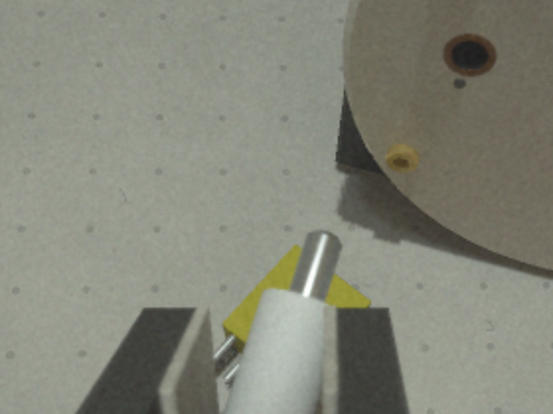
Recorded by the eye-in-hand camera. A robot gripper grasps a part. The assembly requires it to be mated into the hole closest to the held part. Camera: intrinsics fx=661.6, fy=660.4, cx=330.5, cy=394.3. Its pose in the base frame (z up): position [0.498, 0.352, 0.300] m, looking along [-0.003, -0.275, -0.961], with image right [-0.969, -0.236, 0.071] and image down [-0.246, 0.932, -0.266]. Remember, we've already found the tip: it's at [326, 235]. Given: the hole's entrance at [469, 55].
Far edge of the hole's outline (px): [464, 69]
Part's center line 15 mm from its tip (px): [295, 332]
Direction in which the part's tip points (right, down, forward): [0.29, -0.95, 0.11]
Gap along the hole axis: 34.6 mm
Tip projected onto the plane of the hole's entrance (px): [377, 49]
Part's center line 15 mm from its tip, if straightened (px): [300, 328]
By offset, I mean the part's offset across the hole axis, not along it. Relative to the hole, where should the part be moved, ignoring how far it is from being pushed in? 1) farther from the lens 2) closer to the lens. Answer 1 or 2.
2
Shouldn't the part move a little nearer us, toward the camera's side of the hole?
Yes
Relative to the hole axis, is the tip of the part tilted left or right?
Right
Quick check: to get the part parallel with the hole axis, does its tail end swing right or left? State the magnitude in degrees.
Right, 3°
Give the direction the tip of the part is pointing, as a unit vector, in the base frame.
[-0.05, -0.99, 0.16]
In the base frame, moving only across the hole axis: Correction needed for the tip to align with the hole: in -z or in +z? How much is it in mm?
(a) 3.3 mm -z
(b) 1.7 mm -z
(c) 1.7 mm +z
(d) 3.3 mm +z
d
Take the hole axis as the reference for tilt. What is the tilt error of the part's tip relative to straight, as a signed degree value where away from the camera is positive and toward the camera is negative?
-9°
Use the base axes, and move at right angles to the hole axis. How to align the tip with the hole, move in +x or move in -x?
-x
